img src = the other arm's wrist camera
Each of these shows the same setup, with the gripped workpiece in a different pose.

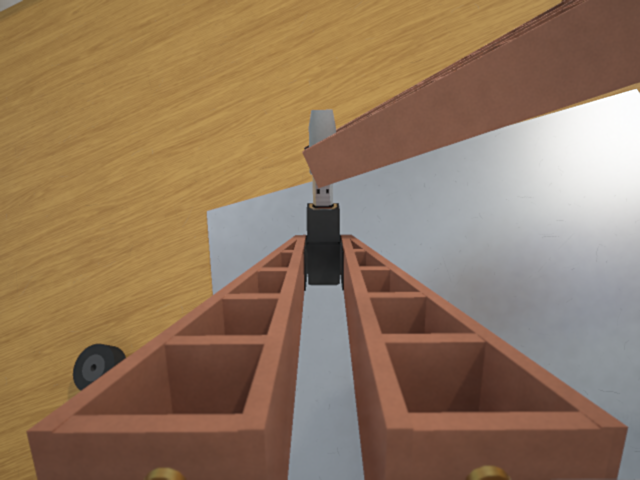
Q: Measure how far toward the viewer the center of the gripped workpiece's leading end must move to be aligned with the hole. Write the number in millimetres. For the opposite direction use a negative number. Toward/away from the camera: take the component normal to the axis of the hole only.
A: 0.0
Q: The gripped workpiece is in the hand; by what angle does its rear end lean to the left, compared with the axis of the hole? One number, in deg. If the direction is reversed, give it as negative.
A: 0
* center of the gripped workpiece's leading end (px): (323, 203)
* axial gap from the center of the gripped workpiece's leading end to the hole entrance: 1.0 mm

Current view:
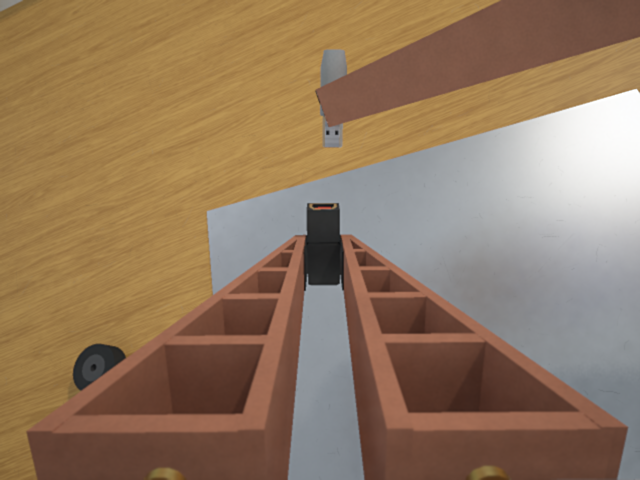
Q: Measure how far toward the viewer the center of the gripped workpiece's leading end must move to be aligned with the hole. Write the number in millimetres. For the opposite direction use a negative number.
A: +10.3
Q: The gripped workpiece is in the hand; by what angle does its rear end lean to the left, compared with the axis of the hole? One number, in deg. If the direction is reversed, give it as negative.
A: -1
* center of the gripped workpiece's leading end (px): (332, 146)
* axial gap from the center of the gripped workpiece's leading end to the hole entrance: 22.2 mm

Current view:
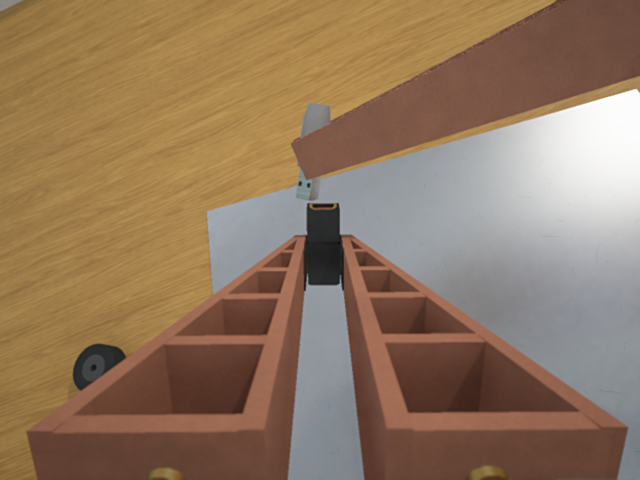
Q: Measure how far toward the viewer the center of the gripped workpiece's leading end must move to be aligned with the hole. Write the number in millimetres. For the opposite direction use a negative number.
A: +0.2
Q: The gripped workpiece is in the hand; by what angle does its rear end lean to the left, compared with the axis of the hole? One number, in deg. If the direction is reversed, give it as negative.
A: -10
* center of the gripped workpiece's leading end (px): (305, 198)
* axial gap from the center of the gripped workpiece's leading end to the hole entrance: 3.3 mm

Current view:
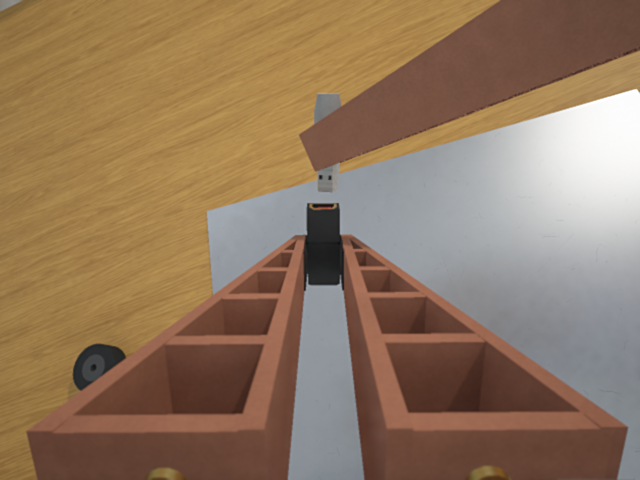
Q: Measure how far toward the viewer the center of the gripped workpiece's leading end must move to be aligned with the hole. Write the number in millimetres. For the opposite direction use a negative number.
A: 0.0
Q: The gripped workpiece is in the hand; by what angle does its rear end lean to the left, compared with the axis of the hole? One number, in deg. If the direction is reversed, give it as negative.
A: -1
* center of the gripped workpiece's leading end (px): (327, 189)
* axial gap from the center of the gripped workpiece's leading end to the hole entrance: 6.6 mm

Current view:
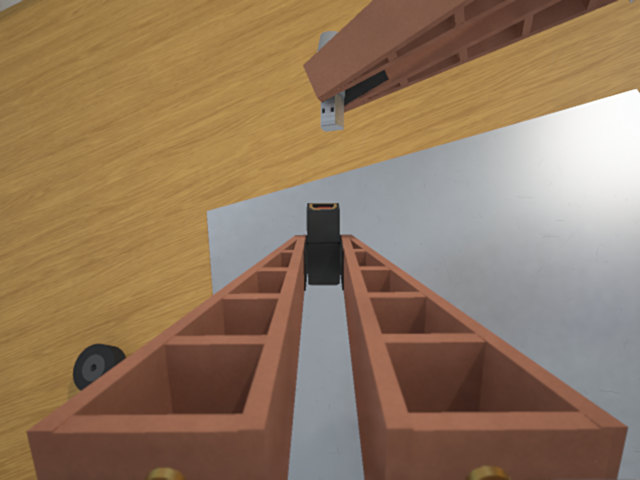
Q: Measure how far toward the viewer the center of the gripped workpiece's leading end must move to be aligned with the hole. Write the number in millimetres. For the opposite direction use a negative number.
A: +2.6
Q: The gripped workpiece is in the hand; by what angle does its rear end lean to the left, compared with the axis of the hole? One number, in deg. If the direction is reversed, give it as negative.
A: 0
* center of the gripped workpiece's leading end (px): (331, 128)
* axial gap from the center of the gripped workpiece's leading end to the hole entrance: 29.9 mm

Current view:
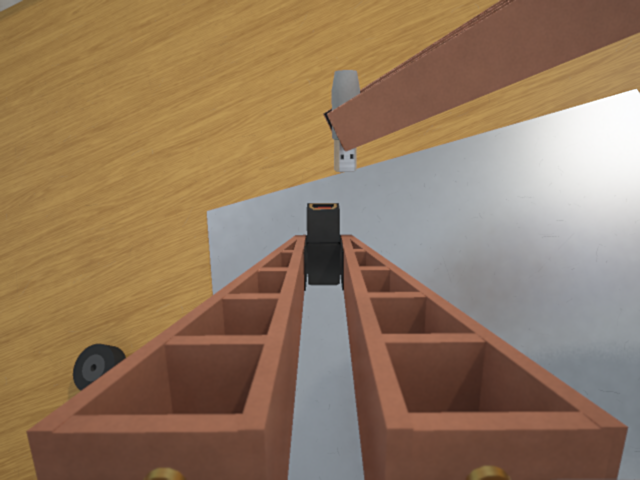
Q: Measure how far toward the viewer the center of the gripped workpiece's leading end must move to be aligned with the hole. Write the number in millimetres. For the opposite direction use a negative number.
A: -1.6
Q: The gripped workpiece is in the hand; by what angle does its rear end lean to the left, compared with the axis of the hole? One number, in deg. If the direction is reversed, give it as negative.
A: 0
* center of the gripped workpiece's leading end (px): (345, 171)
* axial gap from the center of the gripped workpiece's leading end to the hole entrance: 14.1 mm

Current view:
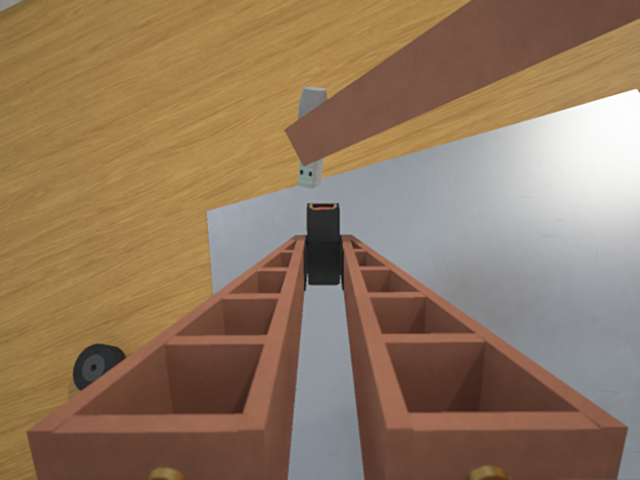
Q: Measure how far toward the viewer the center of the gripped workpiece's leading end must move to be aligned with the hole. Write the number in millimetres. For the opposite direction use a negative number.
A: 0.0
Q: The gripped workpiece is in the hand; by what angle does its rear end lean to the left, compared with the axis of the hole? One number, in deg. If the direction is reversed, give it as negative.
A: -5
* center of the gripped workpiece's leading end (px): (308, 184)
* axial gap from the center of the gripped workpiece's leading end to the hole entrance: 8.7 mm

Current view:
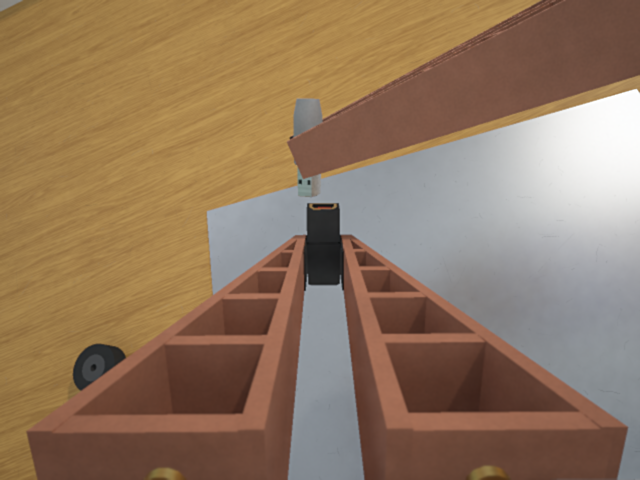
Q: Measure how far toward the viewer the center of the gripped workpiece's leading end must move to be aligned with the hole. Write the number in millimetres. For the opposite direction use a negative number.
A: -0.9
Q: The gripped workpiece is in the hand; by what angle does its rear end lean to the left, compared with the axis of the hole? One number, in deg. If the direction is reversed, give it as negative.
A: -1
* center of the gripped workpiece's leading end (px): (307, 194)
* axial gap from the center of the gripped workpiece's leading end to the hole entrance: 4.9 mm
